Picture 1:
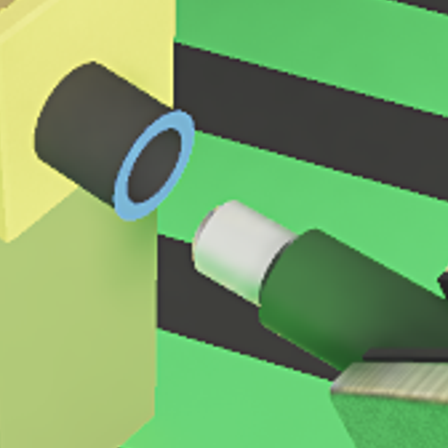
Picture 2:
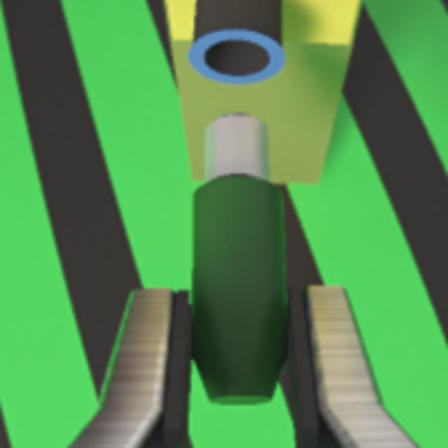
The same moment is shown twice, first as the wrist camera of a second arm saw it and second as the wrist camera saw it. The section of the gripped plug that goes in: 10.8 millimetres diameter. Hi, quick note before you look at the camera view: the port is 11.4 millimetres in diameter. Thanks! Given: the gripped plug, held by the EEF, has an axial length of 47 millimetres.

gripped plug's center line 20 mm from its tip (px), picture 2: [238, 230]
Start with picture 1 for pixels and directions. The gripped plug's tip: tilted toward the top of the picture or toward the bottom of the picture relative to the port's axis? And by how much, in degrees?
3° down
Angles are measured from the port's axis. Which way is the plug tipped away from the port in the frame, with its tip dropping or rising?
dropping
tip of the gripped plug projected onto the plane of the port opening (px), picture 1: [155, 196]
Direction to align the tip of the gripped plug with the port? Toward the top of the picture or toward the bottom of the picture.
up
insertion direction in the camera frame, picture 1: [-0.75, -0.55, 0.36]
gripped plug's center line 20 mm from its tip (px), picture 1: [329, 299]
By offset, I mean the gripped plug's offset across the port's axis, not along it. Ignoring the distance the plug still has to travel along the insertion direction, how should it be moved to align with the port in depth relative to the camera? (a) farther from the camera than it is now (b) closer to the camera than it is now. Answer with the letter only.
b
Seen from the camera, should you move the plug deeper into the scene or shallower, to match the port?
Shallower
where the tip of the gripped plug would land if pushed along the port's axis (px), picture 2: [238, 77]
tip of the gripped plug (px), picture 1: [209, 231]
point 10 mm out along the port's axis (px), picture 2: [234, 107]
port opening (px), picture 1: [154, 166]
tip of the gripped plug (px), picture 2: [236, 124]
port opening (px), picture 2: [236, 58]
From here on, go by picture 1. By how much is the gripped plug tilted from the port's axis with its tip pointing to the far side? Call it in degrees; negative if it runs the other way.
0
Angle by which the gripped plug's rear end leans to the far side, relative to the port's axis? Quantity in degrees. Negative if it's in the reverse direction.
0
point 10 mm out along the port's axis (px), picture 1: [211, 202]
